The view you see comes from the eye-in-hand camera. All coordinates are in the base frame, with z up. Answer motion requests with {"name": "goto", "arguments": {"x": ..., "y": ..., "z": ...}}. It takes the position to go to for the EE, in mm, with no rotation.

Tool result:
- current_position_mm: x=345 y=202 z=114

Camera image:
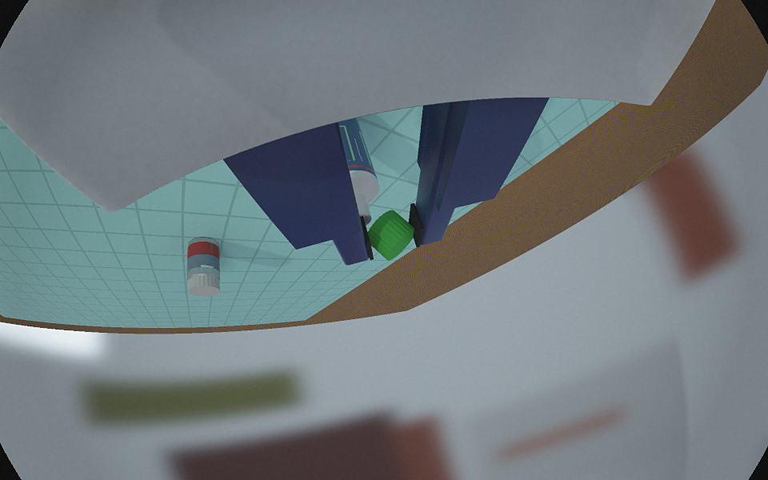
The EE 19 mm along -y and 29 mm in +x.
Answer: {"name": "goto", "arguments": {"x": 374, "y": 183, "z": 114}}
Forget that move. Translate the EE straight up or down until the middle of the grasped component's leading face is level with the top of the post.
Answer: {"name": "goto", "arguments": {"x": 345, "y": 202, "z": 107}}
